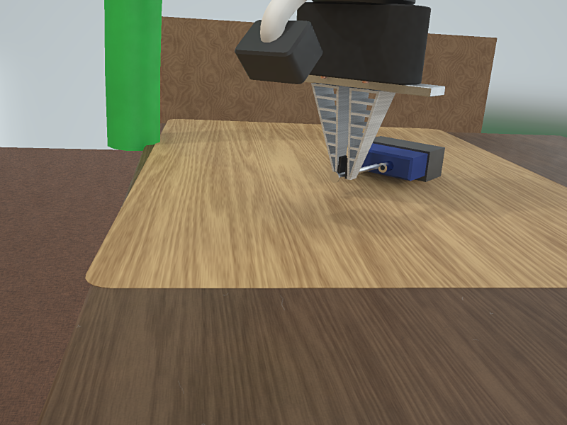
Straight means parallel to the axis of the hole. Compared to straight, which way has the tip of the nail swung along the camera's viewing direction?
Toward the camera
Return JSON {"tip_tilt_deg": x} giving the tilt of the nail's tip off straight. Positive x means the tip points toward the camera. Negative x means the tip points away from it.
{"tip_tilt_deg": 3}
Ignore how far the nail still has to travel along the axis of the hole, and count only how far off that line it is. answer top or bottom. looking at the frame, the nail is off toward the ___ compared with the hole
top
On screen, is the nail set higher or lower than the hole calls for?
higher
